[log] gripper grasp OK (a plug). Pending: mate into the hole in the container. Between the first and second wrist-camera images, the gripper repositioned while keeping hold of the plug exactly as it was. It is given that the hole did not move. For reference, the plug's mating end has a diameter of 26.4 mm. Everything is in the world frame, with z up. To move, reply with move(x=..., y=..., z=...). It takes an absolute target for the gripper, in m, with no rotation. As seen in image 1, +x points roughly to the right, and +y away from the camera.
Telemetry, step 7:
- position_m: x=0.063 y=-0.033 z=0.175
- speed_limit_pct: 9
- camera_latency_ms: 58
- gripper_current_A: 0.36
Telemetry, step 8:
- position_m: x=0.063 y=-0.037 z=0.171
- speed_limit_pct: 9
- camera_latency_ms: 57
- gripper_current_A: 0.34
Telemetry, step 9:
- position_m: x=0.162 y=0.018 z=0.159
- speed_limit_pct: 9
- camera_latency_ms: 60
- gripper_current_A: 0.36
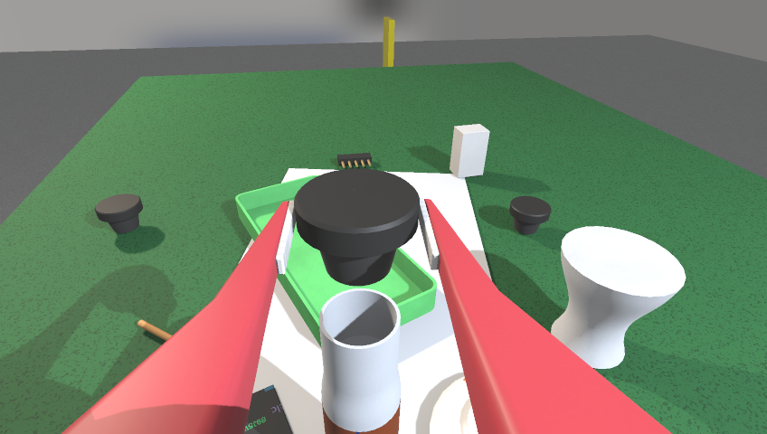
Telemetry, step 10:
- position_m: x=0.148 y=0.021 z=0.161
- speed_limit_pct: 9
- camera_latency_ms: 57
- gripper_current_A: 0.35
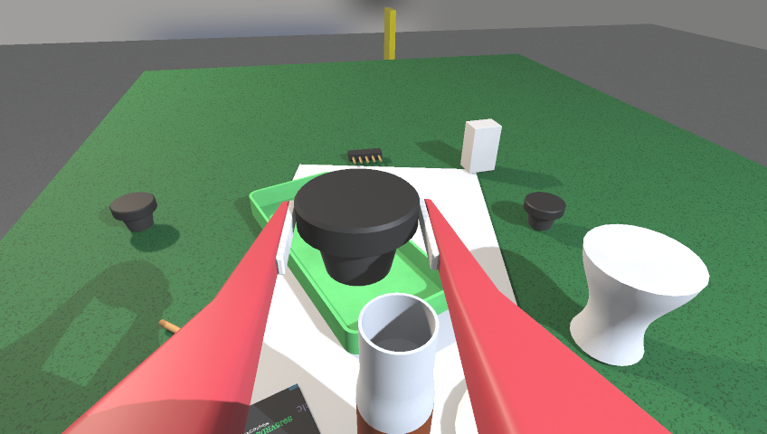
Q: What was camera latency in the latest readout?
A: 57 ms

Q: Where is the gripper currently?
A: x=0.148 y=0.021 z=0.161

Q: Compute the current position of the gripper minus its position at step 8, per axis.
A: x=0.085 y=0.058 z=-0.010
